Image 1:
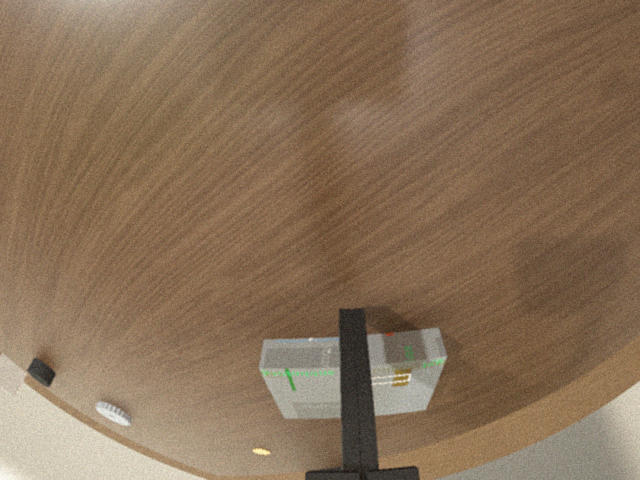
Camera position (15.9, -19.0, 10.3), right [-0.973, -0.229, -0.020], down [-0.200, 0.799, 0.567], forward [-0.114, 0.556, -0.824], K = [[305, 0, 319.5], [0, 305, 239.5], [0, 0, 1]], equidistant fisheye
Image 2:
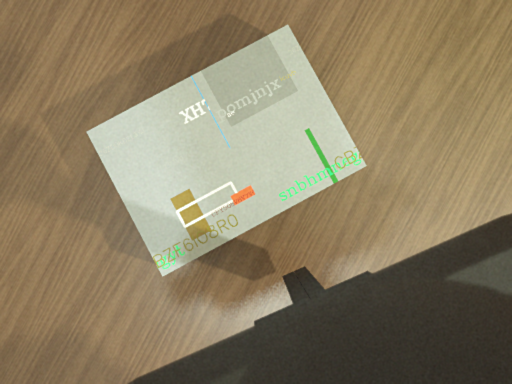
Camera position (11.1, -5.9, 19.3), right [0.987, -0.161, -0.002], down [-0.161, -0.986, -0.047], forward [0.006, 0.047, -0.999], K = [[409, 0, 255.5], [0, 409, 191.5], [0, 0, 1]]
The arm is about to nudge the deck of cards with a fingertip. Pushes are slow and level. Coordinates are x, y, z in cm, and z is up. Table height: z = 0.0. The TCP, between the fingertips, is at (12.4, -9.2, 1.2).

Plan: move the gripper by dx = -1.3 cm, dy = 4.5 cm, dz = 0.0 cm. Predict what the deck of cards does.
It slides along with almost no turn.
